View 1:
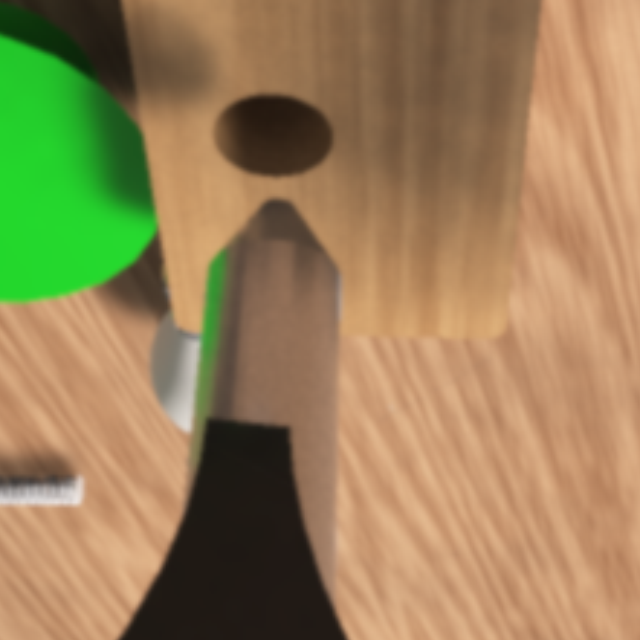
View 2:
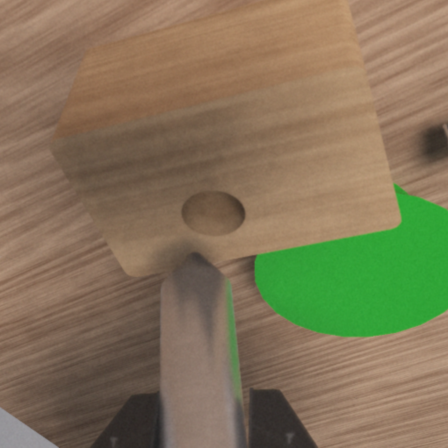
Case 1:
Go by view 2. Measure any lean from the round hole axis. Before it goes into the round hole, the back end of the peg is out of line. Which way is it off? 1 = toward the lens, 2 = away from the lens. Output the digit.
1
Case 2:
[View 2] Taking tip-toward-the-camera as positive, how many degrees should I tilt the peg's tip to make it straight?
2 degrees
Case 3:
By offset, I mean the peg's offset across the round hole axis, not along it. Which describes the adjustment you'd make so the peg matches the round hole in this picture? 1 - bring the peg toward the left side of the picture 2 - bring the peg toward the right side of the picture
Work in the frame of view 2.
2
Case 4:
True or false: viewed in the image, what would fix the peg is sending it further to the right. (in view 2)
True
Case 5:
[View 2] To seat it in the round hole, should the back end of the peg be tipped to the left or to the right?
left
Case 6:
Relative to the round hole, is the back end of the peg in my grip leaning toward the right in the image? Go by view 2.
Yes
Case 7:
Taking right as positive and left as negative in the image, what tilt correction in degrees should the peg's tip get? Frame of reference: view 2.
6°
